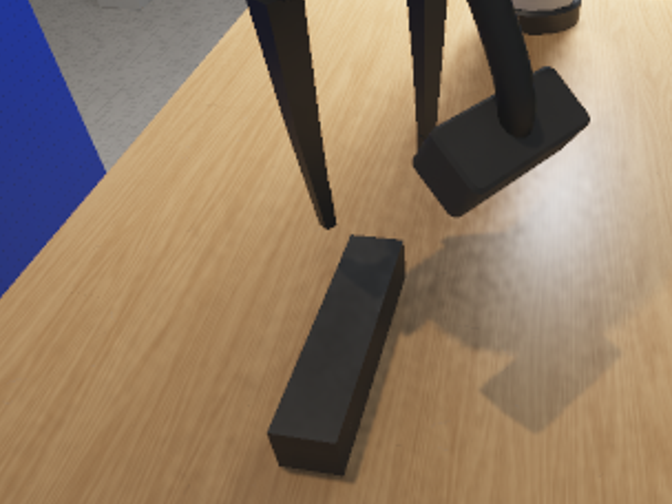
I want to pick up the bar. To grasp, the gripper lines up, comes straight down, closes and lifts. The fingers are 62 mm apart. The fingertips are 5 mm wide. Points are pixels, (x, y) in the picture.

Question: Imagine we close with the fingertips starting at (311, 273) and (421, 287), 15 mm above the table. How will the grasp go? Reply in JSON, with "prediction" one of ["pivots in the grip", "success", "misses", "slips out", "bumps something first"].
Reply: {"prediction": "success"}
